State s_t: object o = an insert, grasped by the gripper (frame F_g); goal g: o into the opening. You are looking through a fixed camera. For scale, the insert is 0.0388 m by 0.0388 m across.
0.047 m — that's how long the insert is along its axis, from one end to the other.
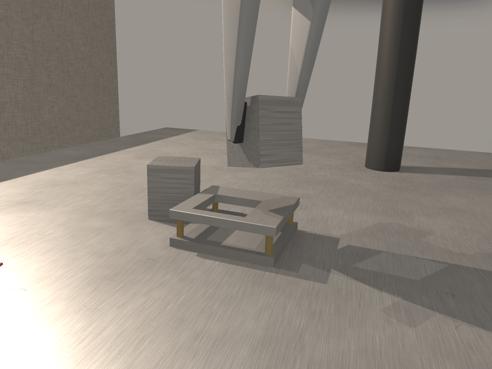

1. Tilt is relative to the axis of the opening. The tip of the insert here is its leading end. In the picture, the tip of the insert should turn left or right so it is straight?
left

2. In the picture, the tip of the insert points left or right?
right

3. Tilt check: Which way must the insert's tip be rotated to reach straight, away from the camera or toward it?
The tip must be rotated 9° away from the camera.

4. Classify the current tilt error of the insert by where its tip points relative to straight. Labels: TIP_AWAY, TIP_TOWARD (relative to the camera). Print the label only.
TIP_TOWARD

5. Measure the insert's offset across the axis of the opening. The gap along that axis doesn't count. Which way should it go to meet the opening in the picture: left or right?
Left
